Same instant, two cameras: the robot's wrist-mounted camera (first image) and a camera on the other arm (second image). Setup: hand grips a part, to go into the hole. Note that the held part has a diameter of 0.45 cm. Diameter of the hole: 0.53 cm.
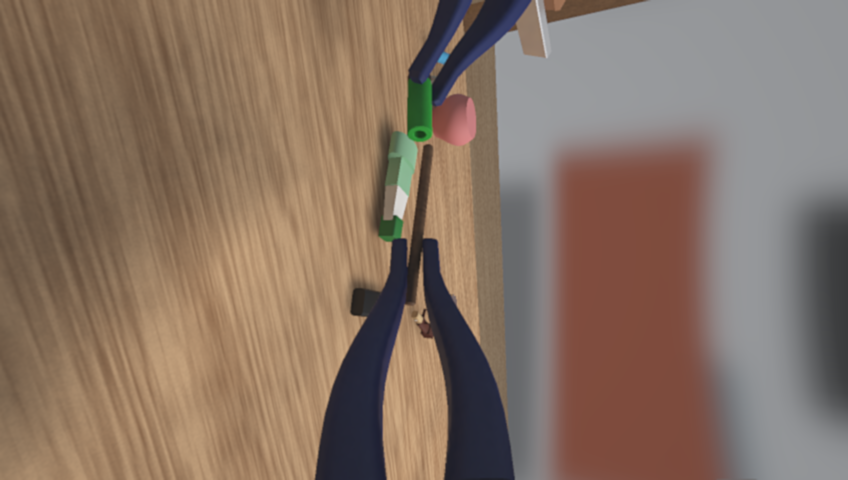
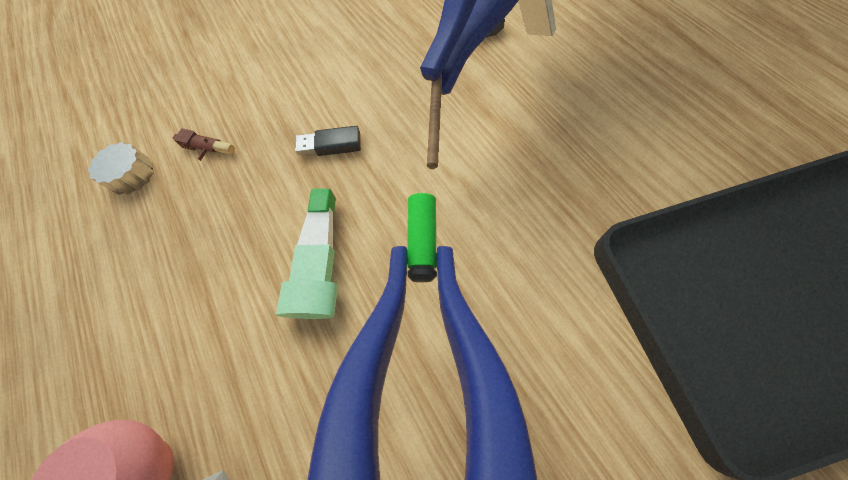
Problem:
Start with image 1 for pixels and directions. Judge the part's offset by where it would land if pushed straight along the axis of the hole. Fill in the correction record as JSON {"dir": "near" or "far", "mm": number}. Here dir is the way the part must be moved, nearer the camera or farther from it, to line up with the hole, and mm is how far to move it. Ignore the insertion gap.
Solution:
{"dir": "far", "mm": 6.3}
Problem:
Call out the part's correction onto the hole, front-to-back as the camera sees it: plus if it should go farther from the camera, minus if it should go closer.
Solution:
+6.3 mm
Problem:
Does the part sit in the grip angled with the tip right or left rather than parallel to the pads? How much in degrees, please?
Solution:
7° right
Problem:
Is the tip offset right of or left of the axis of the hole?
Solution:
Right
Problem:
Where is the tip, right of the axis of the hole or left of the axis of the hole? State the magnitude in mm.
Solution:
3.7 mm right
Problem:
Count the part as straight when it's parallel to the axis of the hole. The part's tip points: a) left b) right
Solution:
b
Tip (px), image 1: (428, 146)
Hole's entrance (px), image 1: (419, 134)
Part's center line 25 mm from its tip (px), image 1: (422, 199)
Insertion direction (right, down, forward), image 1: [-0.01, -0.95, 0.32]
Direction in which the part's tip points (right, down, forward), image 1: [0.11, -0.94, 0.33]
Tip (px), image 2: (432, 167)
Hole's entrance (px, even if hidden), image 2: (421, 198)
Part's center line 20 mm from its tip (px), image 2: (434, 125)
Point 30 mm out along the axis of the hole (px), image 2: (421, 131)
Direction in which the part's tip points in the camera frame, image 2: [-0.05, 0.94, -0.34]
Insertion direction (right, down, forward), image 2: [0.00, 0.97, -0.25]
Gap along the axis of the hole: 10.4 mm
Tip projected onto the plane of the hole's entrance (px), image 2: (432, 191)
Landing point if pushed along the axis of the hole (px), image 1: (428, 125)
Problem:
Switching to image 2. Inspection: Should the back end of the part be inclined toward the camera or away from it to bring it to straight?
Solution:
The back end should be inclined 6° toward the camera.
